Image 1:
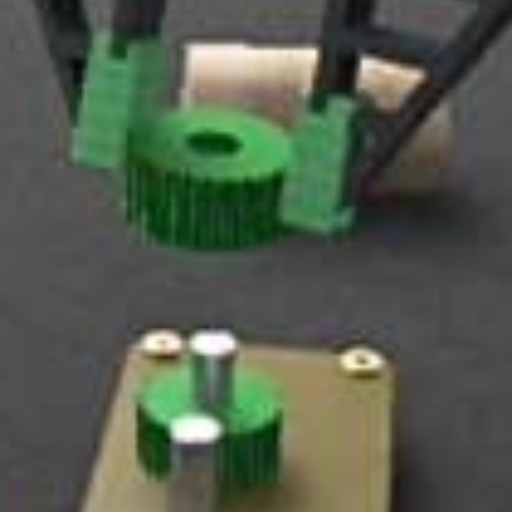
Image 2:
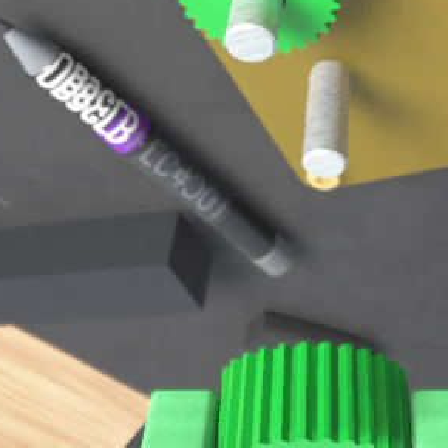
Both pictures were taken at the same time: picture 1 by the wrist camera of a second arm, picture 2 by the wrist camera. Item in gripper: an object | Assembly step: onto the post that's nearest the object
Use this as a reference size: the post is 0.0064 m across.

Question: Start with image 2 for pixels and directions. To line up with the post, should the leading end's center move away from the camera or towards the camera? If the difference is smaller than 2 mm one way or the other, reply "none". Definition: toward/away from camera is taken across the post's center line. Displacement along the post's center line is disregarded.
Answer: none

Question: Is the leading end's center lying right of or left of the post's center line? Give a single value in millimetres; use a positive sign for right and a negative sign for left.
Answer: 0.4

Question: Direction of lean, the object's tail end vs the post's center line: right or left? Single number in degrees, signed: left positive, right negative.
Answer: -3

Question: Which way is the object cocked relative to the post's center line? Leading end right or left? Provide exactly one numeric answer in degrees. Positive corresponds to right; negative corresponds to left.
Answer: -3
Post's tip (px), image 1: x=195, y=428
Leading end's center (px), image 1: x=207, y=214
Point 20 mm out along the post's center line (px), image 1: x=202, y=290
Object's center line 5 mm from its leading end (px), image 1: x=210, y=177
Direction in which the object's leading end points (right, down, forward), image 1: [-0.07, 0.83, 0.56]
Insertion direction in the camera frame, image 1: [-0.03, 0.85, 0.53]
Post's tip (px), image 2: x=324, y=166
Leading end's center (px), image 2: x=314, y=381
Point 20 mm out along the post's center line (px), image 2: x=316, y=294
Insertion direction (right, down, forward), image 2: [0.05, -0.72, 0.70]
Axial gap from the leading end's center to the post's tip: 30.6 mm
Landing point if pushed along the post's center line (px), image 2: x=327, y=167
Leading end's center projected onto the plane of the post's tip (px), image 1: x=196, y=430

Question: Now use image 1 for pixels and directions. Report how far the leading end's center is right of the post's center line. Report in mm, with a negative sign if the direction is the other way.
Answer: 0.2
